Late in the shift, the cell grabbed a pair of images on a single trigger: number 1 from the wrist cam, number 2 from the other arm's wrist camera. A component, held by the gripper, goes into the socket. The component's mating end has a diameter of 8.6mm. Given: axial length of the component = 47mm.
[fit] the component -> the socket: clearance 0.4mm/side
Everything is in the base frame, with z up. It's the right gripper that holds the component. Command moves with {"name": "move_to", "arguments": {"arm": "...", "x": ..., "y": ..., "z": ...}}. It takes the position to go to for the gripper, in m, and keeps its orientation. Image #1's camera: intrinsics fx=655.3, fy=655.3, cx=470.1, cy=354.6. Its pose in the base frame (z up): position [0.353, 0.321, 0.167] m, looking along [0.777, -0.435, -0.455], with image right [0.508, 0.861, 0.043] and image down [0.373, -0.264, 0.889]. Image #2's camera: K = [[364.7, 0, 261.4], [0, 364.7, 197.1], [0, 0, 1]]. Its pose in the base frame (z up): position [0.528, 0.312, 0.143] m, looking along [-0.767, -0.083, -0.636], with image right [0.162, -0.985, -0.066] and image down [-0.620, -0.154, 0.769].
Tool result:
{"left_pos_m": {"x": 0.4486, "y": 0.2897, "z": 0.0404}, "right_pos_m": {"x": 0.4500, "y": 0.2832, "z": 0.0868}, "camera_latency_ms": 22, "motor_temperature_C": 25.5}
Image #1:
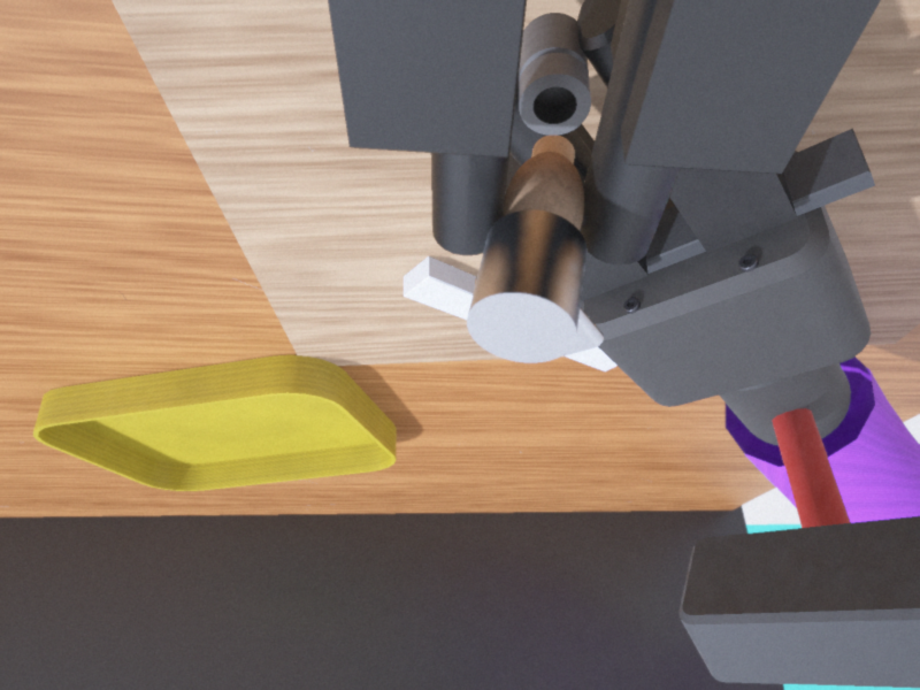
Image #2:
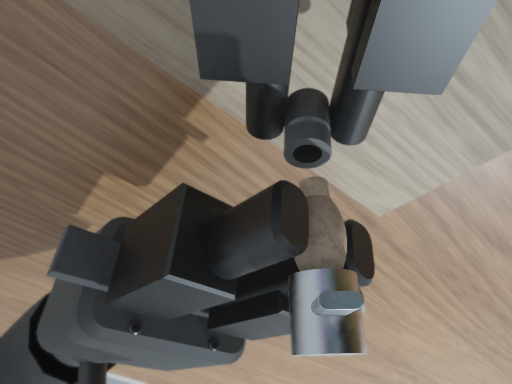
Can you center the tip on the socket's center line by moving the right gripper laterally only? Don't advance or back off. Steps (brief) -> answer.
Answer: Now at {"x": 0.4500, "y": 0.2832, "z": 0.0868}
Move by {"x": -0.0016, "y": 0.0013, "z": -0.0002}
x: 0.4500 - 0.0016 = 0.4484
y: 0.2832 + 0.0013 = 0.2845
z: 0.0868 - 0.0002 = 0.0866
So: {"name": "move_to", "arguments": {"arm": "right", "x": 0.4484, "y": 0.2845, "z": 0.0866}}
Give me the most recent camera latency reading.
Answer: 22 ms
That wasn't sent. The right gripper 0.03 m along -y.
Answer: {"name": "move_to", "arguments": {"arm": "right", "x": 0.4500, "y": 0.2532, "z": 0.0868}}
